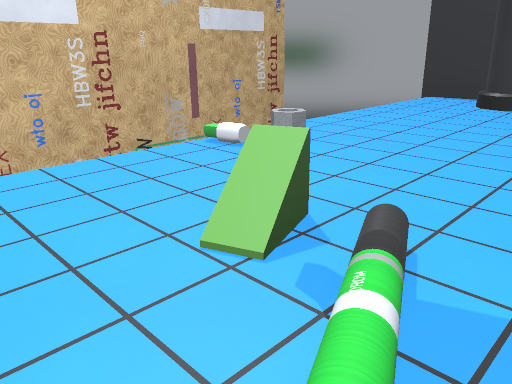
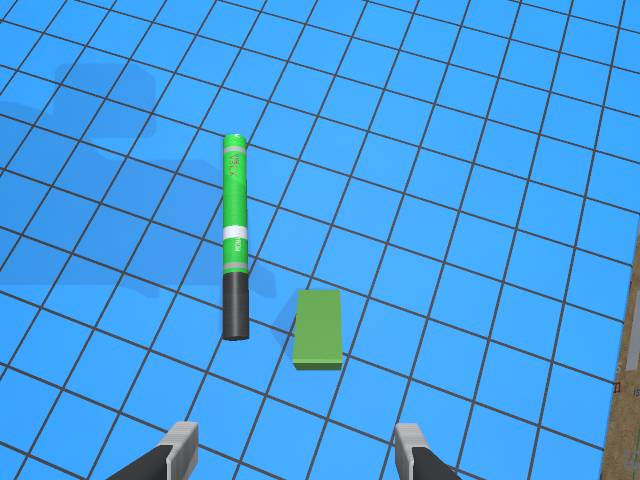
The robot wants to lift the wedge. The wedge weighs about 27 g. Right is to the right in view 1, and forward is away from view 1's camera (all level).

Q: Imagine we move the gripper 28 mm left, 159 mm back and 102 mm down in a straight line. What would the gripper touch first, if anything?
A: Nothing
